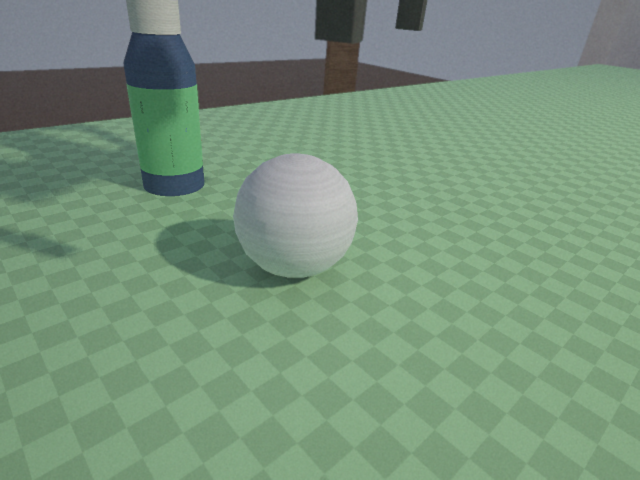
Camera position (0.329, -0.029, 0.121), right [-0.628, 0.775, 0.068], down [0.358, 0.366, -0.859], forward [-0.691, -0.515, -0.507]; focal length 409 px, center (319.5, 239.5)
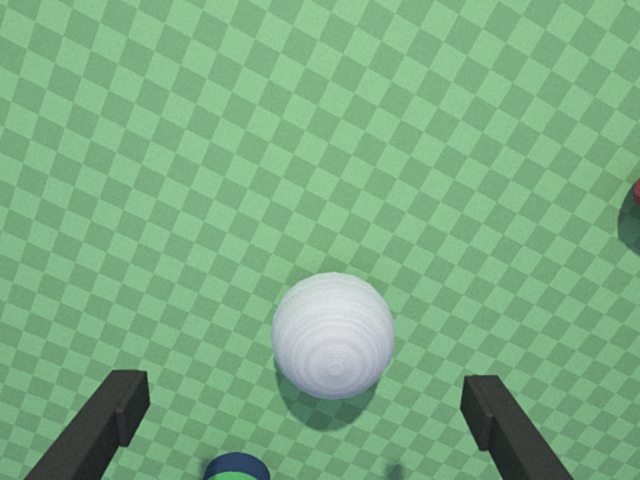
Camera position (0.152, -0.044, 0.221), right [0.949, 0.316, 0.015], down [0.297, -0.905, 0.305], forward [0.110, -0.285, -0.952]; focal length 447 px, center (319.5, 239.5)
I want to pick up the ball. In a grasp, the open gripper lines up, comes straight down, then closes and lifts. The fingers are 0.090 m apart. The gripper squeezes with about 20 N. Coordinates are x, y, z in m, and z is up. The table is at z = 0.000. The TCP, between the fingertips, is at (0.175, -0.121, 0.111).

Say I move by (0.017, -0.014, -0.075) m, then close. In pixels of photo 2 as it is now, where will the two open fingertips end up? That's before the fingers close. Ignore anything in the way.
(236, 321) and (431, 325)

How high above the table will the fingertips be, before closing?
0.036 m

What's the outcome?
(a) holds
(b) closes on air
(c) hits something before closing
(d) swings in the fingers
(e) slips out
a

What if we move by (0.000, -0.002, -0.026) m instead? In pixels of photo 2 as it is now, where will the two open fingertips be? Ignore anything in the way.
(174, 344) and (436, 348)

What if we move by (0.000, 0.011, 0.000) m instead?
(157, 354) and (477, 359)

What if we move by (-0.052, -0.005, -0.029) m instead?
(24, 304) and (290, 309)

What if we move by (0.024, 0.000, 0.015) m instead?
(220, 449) and (563, 452)

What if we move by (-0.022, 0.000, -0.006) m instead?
(81, 354) and (386, 359)

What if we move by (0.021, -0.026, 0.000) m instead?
(199, 473) and (488, 475)

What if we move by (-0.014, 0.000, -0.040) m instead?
(150, 310) and (394, 315)
